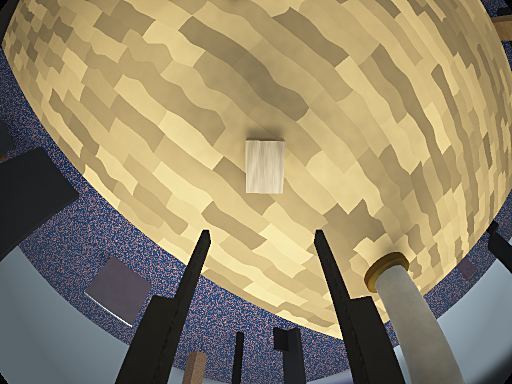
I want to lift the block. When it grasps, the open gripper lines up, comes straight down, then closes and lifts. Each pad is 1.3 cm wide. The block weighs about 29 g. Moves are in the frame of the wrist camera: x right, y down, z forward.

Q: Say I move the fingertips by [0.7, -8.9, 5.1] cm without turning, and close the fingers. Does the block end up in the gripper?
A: Yes.
